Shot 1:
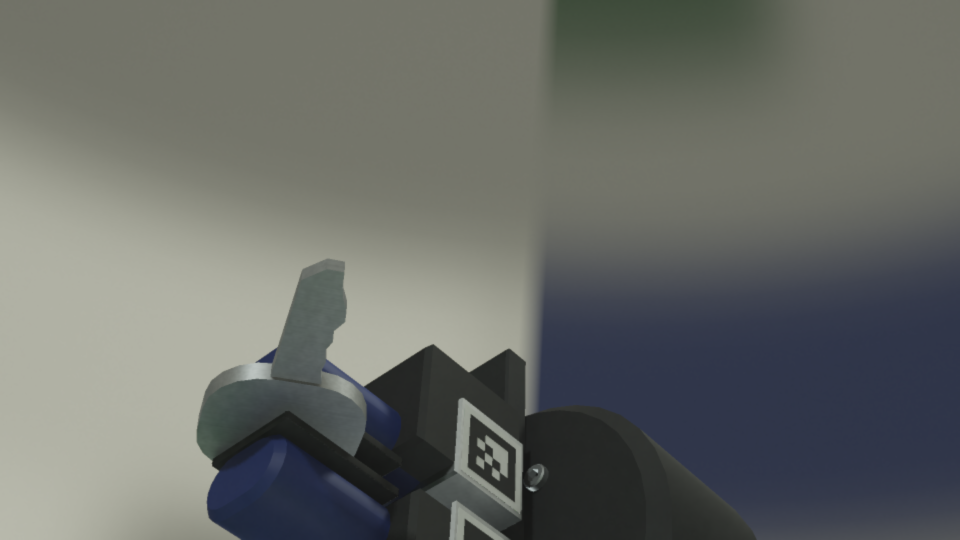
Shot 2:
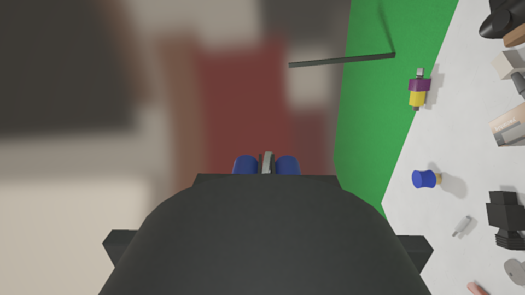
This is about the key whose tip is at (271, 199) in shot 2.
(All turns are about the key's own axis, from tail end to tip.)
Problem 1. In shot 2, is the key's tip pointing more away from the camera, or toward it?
away
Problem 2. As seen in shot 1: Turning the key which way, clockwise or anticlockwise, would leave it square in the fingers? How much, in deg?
clockwise, 6.0°
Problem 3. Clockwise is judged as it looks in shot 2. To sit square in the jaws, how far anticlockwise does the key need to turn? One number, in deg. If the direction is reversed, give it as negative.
6.0
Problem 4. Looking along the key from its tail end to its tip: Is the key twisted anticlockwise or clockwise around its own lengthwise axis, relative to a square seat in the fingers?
clockwise
